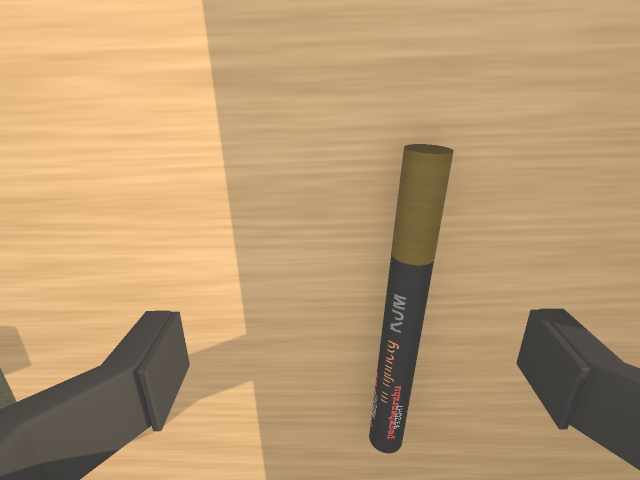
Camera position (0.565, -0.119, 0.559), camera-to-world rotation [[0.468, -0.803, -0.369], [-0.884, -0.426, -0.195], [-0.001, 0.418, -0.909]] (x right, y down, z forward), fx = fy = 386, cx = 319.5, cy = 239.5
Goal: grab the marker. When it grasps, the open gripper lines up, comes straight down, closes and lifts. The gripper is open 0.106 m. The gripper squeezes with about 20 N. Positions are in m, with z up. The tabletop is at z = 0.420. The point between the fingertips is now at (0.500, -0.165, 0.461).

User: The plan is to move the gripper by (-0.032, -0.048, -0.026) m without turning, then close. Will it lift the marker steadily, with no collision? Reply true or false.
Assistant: false
